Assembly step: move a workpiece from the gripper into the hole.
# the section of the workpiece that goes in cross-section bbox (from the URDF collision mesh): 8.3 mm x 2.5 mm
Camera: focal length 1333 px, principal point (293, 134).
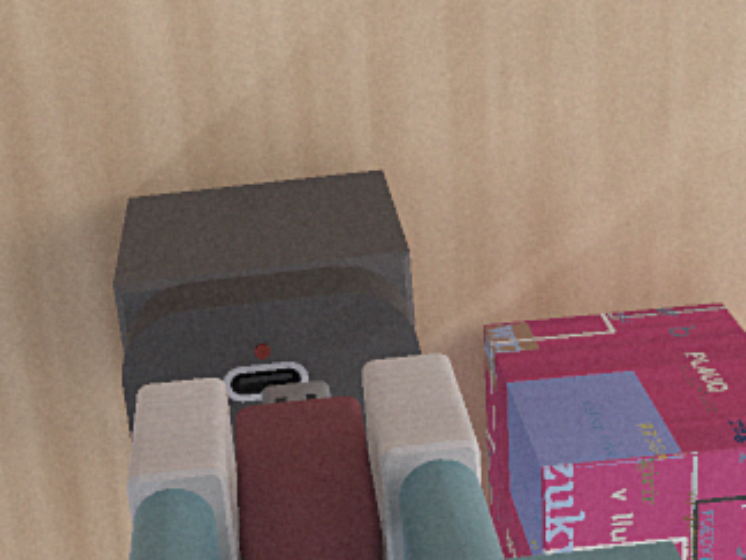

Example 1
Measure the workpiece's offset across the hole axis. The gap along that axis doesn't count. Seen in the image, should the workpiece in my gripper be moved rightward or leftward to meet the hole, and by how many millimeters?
Leftward, 3.5 mm
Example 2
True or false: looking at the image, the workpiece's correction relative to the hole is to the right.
False
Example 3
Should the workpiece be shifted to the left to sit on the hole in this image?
Yes
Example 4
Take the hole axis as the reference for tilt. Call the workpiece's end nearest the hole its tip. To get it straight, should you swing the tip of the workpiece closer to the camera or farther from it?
farther
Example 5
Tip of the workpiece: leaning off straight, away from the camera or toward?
Toward
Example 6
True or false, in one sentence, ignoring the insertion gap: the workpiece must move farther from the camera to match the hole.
True, it must move farther from the camera.
